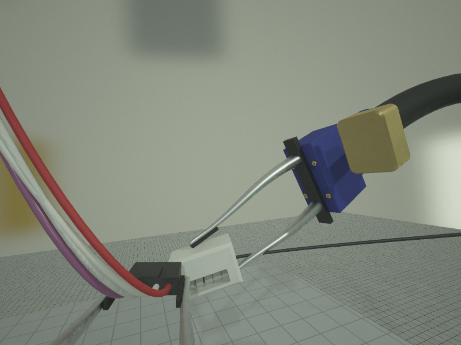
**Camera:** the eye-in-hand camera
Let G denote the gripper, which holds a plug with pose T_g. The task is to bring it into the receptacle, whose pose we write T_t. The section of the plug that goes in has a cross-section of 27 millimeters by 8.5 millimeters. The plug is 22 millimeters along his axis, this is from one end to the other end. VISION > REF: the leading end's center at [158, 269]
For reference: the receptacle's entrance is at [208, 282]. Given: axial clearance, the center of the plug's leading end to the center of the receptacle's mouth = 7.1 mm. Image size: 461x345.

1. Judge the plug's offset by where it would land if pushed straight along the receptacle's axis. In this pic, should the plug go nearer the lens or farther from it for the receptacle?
Farther
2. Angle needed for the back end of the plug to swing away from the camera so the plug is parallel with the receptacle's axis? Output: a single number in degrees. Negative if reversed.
1
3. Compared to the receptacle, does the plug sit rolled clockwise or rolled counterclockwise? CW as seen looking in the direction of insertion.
clockwise
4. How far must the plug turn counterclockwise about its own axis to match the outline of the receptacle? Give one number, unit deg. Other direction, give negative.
19
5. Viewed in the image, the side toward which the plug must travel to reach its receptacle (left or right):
Right
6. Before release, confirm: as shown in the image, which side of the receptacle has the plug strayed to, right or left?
Left
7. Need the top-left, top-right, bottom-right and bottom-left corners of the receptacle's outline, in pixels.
[185, 282], [226, 268], [230, 281], [189, 295]
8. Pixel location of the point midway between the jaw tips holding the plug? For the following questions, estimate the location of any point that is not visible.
[153, 279]
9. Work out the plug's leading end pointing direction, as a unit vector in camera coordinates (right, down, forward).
[-0.12, 0.00, 0.99]
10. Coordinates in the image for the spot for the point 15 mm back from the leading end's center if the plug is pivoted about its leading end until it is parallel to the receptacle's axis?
[152, 281]
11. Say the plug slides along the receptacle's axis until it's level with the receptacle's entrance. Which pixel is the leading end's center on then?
[160, 264]
